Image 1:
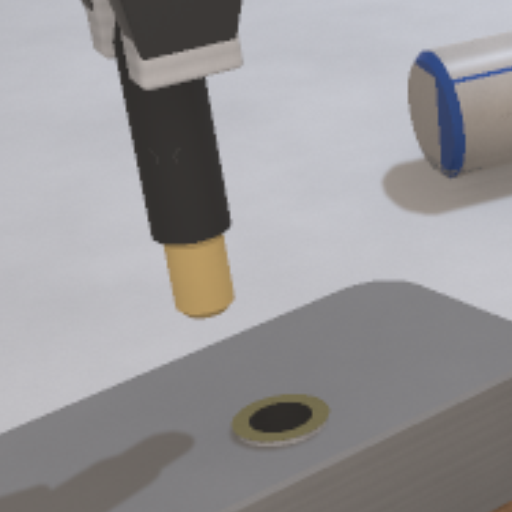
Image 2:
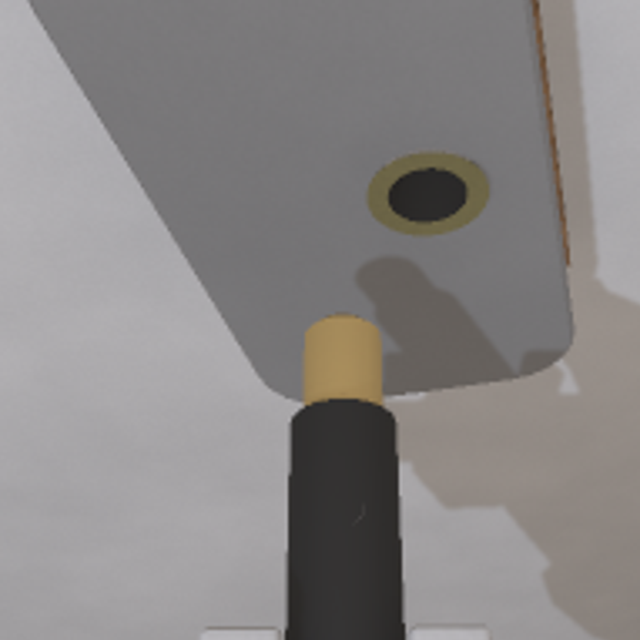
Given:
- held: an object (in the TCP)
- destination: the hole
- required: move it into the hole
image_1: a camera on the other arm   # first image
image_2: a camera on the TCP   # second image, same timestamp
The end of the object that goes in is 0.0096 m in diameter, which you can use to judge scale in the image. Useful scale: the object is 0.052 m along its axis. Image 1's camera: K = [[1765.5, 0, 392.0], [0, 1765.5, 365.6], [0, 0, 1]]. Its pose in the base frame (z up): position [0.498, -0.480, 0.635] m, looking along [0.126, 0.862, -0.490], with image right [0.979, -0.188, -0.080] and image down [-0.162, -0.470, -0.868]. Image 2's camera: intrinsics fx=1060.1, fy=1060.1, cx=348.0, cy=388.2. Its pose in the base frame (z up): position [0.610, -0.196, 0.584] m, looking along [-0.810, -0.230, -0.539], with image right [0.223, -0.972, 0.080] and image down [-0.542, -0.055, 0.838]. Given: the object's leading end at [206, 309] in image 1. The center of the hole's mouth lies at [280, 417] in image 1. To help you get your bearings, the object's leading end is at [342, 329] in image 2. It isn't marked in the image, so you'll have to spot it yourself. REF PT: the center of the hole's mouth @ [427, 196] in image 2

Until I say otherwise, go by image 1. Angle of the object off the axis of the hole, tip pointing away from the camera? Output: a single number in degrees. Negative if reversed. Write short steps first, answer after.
If it were straight, the object would be seen about 67° from end-on
It's seen about 67° from end-on
Its tail end leans 67 - 67 = 0°
Answer: 0

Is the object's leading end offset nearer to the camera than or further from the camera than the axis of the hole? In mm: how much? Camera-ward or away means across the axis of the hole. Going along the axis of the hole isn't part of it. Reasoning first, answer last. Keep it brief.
Image 1: tip at [206, 309], hole at [280, 417]
Image 2: tip at [342, 329], hole at [427, 196]
Let g be the gap along the axis, d the offset away from image 1's camera, and s the offset to the right in image 1
s ≈ -8.6 mm
In image 1 it looks 19.1 mm out along the axis: 0.89 g + 0.45 d + 0.01 s = 19.1
In image 2 it looks -11.8 mm across the axis (right is positive): -0.93 d + 0.36 s = -11.8
Solving: g = 16.8 mm, d = 9.4 mm
Answer: 9.4 mm further
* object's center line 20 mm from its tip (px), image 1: [184, 193]
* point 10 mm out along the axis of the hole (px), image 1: [271, 361]
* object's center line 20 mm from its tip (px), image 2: [343, 470]
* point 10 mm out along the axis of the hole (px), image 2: [431, 256]
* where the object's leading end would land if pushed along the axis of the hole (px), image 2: [341, 226]
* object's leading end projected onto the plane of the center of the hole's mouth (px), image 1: [224, 401]

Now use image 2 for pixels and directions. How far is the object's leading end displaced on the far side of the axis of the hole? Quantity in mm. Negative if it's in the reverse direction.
5.3

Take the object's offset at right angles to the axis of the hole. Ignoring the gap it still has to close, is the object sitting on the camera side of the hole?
No
